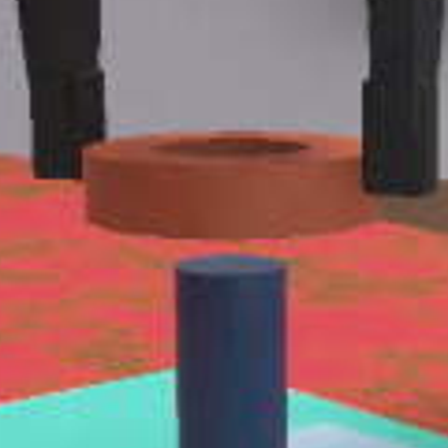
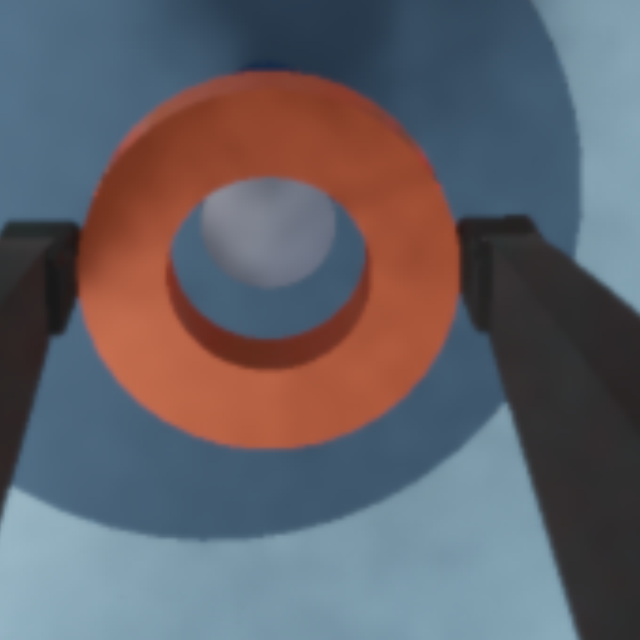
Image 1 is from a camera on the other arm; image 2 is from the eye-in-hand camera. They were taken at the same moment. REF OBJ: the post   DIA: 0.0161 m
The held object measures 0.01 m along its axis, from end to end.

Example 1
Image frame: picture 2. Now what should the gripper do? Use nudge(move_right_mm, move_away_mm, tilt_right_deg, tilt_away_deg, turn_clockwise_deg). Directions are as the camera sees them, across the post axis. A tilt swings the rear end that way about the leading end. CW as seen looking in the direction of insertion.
nudge(0.0, -0.9, 0, 0, 0)
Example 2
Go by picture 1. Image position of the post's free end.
[230, 264]
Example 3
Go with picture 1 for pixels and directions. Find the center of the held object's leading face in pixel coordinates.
[232, 215]
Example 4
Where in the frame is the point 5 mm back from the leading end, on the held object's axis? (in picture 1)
[231, 181]
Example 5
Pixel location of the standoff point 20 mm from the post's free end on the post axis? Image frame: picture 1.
[228, 124]
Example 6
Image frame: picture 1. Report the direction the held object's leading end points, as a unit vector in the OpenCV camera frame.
[0.03, 0.96, 0.28]
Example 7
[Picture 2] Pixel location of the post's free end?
[268, 224]
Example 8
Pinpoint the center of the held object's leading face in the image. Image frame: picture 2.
[268, 248]
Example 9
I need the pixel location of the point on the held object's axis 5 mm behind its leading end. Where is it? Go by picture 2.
[268, 262]
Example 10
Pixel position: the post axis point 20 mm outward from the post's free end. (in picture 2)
[268, 278]
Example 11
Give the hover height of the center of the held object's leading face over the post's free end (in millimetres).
6.8 mm
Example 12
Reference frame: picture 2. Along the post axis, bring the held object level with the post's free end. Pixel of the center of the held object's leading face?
[268, 231]
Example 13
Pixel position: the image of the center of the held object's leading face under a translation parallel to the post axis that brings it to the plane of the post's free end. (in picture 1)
[232, 263]
